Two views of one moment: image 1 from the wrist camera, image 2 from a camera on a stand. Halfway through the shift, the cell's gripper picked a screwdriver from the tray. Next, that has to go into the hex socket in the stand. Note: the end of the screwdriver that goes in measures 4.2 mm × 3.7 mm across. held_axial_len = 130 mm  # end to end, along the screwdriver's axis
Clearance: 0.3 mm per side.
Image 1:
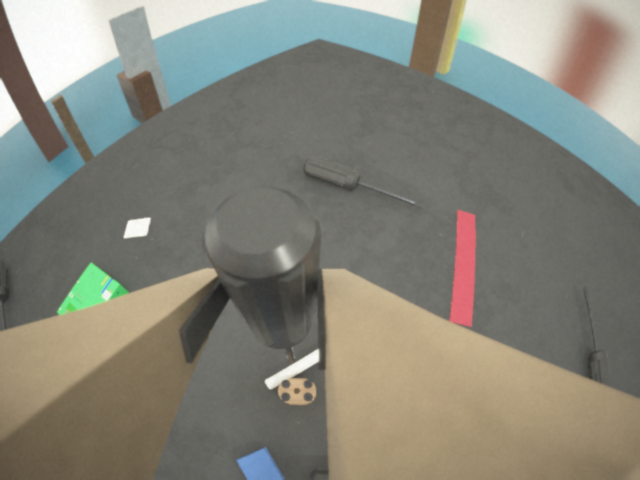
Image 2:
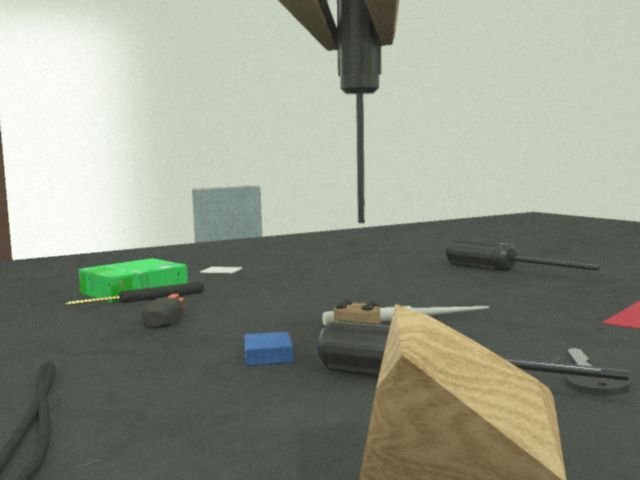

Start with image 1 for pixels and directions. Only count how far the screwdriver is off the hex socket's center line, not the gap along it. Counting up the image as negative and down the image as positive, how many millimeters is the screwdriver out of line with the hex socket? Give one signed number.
-12 mm
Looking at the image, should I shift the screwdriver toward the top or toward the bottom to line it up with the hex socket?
Shift it toward the bottom of the image.
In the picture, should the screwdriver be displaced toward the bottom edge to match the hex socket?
Yes
